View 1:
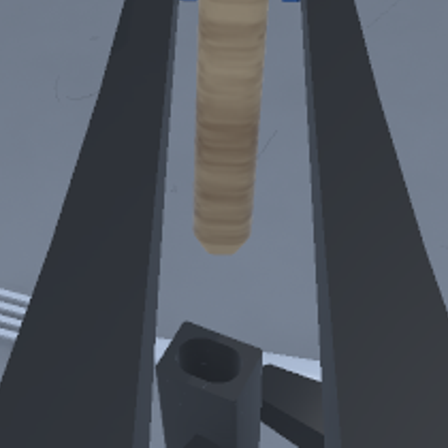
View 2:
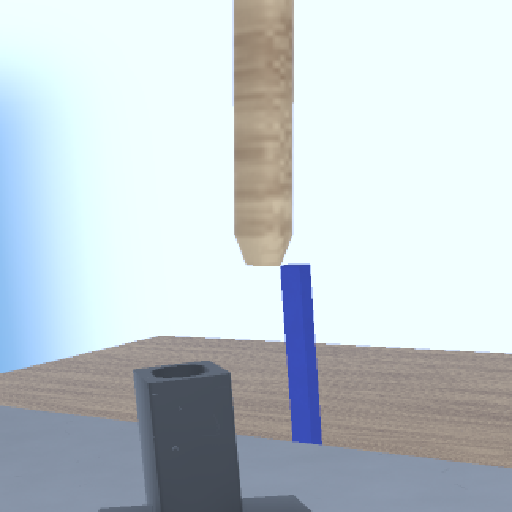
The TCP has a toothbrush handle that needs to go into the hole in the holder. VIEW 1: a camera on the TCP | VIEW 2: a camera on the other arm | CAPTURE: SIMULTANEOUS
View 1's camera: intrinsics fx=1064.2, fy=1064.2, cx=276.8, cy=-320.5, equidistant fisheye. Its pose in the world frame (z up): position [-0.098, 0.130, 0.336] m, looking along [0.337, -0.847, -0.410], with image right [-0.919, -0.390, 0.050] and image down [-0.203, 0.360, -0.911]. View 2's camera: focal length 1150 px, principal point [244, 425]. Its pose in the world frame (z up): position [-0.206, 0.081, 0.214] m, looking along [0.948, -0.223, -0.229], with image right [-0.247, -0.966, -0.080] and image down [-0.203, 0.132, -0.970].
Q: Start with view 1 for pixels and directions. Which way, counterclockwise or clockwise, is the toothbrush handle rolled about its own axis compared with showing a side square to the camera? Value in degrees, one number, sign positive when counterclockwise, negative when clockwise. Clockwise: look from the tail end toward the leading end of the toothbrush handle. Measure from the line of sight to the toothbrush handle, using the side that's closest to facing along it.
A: 1
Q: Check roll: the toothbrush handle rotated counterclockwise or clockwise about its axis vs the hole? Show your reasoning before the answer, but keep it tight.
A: Across its leading end, its midline runs from [203, 245] to [238, 247]
Matched to the hole, that would run from [205, 240] to [237, 252]
So it's rolled about 24° counterclockwise
Answer: Counterclockwise
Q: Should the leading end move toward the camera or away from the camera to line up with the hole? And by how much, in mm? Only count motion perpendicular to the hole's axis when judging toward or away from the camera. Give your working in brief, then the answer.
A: View 1: leading end at [221, 246], hole at [209, 360]
View 2: leading end at [263, 265], hole at [180, 371]
Let g be the gap along the axis, d the offset away from view 1's camera, and s the offset to the right in view 1
s ≈ 2.3 mm
In view 1 it looks 17.7 mm out along the axis: 0.5 g + 0.87 d - 0.01 s = 17.7
In view 2 it looks 12.9 mm out along the axis: 0.99 g + 0.09 d - 0.12 s = 12.9
Solving: g = 12.1 mm, d = 13.4 mm
Answer: 13.4 mm toward
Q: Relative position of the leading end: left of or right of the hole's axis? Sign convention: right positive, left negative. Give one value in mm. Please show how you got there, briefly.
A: Leading end at [221, 246], hole at [209, 360]
Gap along the axis ≈ 12.1 mm
Pushed straight in, it lands at [222, 289]
Its miss has a component of 15.2 px right
Scale that way ≈ 6.54 px/mm
Offset = 15.2 / 6.54 = 2.3 mm
Answer: 2.3
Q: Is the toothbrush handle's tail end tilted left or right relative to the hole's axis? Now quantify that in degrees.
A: 2° right
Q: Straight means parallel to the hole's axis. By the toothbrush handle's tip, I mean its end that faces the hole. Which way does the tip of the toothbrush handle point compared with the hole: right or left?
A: Left
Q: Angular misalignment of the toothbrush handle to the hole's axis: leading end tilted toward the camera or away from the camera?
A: Toward
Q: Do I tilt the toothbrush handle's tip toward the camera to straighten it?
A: No.
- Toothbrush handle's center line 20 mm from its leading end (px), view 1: [225, 156]
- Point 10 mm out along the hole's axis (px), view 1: [207, 327]
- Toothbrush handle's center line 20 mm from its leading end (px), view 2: [263, 108]
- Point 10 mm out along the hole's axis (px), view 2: [172, 293]
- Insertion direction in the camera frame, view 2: [0.08, 0.98, 0.20]
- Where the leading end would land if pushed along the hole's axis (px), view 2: [270, 355]
